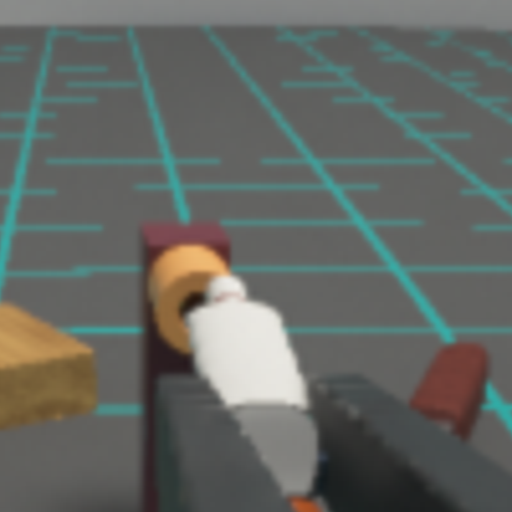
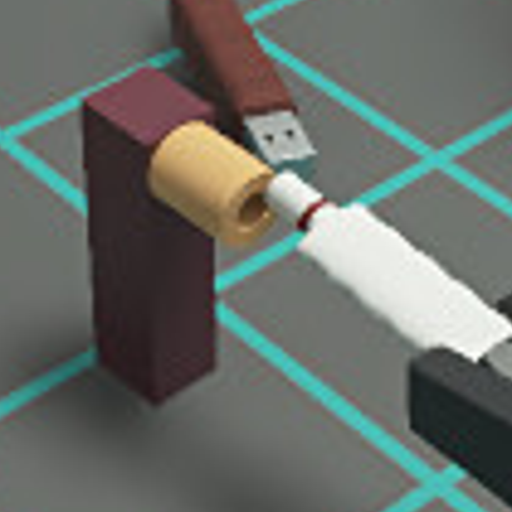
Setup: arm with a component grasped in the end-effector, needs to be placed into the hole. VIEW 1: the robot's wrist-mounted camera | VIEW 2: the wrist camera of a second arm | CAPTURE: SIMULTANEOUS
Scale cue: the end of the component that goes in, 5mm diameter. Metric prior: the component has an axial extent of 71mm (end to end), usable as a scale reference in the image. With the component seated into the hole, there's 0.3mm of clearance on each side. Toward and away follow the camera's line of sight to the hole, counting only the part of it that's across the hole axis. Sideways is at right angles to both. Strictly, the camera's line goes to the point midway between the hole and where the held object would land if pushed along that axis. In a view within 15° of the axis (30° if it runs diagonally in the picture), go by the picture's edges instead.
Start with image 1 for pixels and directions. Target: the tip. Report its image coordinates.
(224, 293)
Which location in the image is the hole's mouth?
(199, 312)
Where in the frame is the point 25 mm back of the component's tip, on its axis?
(248, 374)
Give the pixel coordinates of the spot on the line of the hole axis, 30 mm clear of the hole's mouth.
(228, 388)
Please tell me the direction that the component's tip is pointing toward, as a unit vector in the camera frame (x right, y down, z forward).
[0.00, -0.44, 0.90]
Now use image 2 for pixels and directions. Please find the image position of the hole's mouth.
(253, 210)
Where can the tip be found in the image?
(278, 187)
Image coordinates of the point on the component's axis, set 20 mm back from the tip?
(388, 276)
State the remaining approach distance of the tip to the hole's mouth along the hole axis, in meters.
0.001 m
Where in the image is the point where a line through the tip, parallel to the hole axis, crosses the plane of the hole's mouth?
(271, 182)
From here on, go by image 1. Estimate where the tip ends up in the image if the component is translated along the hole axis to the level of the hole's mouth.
(223, 290)
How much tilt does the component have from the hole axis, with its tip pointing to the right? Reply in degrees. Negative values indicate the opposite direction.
2.9
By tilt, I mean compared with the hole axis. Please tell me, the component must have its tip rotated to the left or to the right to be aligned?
To the left.
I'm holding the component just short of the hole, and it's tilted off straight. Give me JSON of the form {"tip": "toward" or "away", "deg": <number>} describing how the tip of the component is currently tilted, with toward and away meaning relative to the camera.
{"tip": "toward", "deg": 5.4}
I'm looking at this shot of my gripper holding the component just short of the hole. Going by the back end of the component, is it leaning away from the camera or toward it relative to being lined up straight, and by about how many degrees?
Away from the camera, 5.4°
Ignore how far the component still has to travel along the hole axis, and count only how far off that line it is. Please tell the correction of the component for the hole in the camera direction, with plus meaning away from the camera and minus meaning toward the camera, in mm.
+2 mm
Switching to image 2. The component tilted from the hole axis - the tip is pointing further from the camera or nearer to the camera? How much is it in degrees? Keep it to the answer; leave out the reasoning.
4.3 degrees nearer
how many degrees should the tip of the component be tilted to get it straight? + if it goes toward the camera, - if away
-4.3°
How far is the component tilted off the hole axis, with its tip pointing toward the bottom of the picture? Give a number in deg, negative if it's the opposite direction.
-4.3
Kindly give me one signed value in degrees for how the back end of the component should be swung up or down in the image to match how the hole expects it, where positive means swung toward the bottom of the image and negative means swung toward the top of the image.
-4.3°
